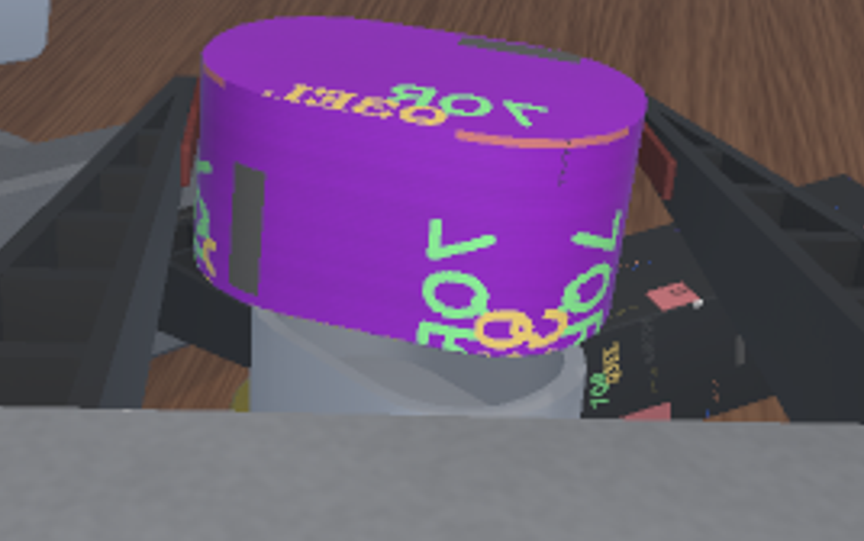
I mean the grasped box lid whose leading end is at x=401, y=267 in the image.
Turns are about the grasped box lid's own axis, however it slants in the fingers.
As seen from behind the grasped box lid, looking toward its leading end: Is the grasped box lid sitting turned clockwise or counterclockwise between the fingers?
Clockwise
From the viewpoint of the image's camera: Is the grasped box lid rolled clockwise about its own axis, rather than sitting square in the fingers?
Yes
